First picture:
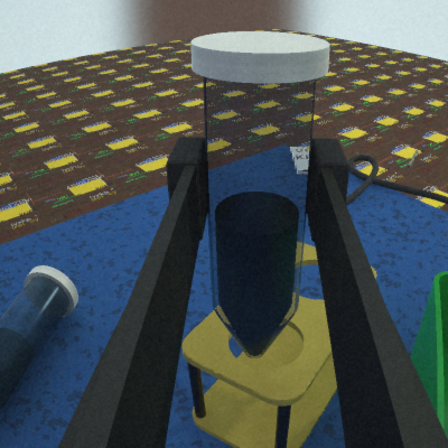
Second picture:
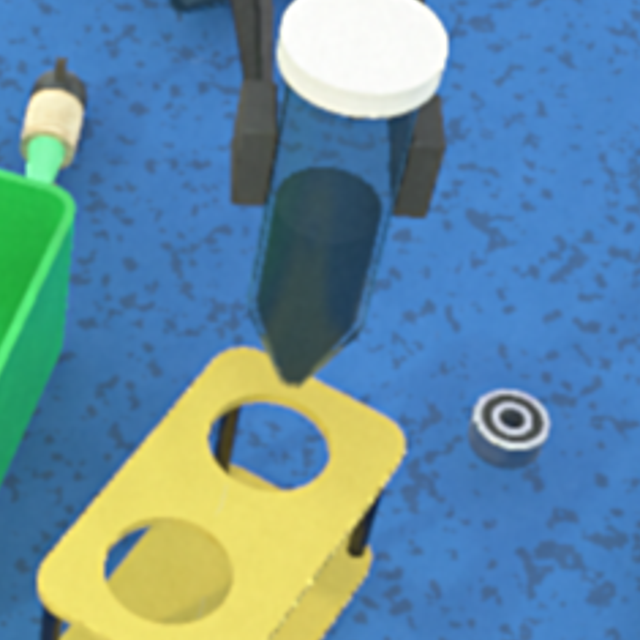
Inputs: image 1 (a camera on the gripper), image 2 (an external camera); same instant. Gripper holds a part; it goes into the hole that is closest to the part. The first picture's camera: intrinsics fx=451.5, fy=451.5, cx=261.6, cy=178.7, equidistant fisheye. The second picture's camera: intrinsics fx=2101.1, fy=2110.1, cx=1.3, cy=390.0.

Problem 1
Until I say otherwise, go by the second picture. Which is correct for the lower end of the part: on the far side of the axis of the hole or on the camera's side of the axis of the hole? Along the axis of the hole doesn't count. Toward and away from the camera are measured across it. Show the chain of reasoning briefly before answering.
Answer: The second picture: lower end at [291, 377], hole at [269, 441]
The first picture: lower end at [254, 351], hole at [266, 340]
Let g be the gap along the axis, d the offset away from the second picture's camera, and s the offset to the right in the second picture
s ≈ 1.9 mm
In the second picture it looks 16.4 mm out along the axis: 0.63 g + 0.77 d = 16.4
In the first picture it looks -4.2 mm out along the axis: 0.69 g - 0.72 d + 0.11 s = -4.2
Solving: g = 8.5 mm, d = 14.3 mm
Final answer: far side

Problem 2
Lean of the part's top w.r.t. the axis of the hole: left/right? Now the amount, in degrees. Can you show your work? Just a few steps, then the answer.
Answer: Lower end at [291, 377]
50 mm back along its center line: [322, 232]
If it were straight, that would be at [323, 233]
The difference has a component of 1.5 px left
At about 4.5 px/mm, that's 1.5 / 4.5 = 0.3 mm
Its top leans asin(0.3 / 50) = 0° that way
Final answer: 0 deg

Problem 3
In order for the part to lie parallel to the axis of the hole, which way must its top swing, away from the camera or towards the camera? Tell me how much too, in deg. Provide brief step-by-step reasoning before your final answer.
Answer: If it were straight, the part would be seen about 41° from end-on
It's seen about 41° from end-on
Its top leans 41 - 41 = 0°
Final answer: 0 deg

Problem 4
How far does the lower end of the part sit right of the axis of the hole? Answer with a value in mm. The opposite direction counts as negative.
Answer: +1.9
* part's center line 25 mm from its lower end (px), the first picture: [255, 300]
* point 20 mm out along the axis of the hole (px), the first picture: [267, 303]
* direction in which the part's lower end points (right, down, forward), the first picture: [-0.02, 0.89, 0.45]
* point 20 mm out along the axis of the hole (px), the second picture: [280, 388]
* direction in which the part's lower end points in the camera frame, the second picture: [-0.03, 0.64, 0.76]
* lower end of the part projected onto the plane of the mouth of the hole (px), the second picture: [286, 399]
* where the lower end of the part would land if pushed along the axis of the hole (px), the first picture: [254, 366]
